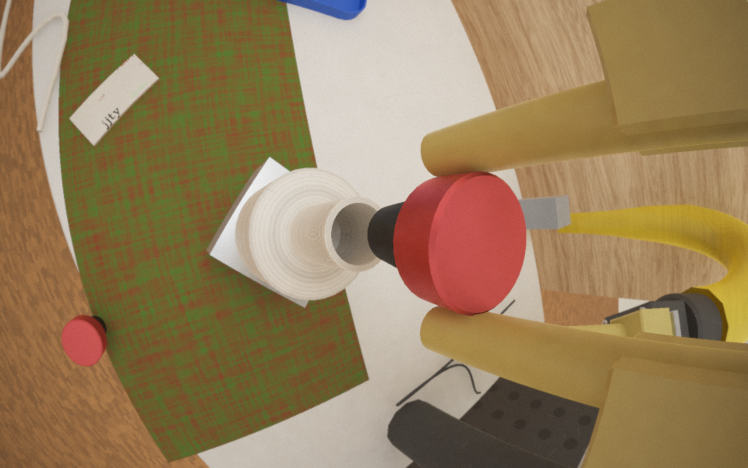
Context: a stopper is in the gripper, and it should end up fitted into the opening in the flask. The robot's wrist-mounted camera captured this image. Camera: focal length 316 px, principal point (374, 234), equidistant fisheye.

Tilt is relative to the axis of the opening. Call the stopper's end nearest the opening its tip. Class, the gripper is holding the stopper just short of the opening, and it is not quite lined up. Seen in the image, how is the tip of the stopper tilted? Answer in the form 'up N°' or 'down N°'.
up 3.5°
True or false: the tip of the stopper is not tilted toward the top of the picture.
False
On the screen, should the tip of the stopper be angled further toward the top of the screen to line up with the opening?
No
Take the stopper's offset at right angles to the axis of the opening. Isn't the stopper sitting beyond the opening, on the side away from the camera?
Yes
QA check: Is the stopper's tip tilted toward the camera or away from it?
The tip is tilted 4.4° away from the camera.
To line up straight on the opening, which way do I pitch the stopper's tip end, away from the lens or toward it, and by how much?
Toward the lens, 4.4°
